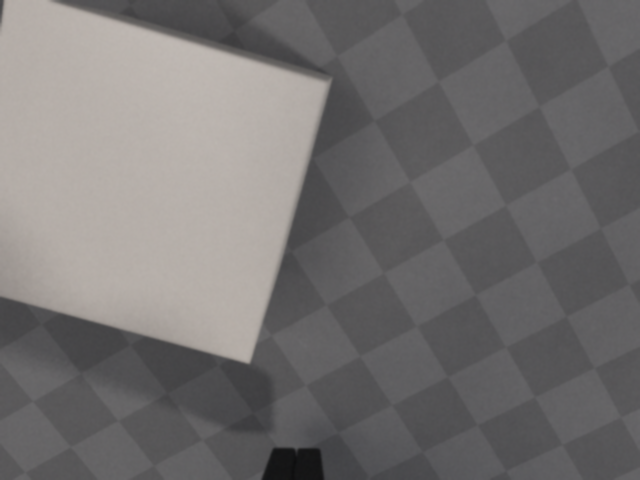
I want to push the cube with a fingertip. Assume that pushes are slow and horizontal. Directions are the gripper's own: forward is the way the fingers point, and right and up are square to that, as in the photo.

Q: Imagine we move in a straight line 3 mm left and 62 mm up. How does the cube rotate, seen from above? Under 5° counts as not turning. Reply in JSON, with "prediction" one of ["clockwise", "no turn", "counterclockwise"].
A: {"prediction": "counterclockwise"}
